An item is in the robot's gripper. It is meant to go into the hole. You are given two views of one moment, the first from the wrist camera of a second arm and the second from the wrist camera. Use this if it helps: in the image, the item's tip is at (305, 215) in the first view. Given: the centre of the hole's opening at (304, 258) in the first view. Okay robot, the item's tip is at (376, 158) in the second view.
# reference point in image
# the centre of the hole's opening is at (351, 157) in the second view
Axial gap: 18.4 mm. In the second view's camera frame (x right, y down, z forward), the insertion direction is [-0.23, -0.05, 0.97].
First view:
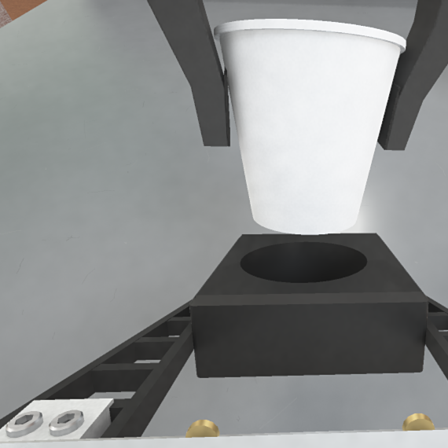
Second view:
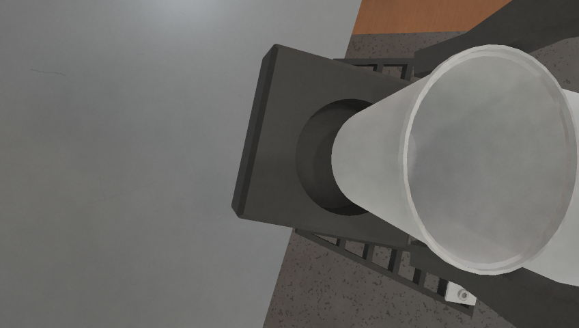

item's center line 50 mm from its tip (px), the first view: (310, 73)
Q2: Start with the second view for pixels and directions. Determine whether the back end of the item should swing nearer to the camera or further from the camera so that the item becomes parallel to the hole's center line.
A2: nearer
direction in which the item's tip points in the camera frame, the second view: [-0.35, -0.02, 0.94]
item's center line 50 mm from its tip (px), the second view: (471, 160)
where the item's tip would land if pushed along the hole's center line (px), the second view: (358, 157)
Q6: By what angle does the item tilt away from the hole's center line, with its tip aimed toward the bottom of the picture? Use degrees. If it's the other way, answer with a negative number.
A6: 2
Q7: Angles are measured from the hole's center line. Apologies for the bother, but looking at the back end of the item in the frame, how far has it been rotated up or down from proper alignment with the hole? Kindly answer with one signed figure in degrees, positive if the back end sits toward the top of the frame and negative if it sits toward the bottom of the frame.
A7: +2°
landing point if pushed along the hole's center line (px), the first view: (305, 261)
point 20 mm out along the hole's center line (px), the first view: (303, 210)
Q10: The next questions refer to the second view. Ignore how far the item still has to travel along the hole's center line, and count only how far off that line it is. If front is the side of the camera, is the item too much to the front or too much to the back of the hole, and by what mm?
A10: Too much to the back, 3.0 mm.
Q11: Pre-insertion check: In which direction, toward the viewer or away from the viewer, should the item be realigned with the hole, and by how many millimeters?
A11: Toward the viewer, 3.0 mm
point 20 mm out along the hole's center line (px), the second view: (370, 159)
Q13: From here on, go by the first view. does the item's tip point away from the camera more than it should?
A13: yes
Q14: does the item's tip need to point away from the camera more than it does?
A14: no
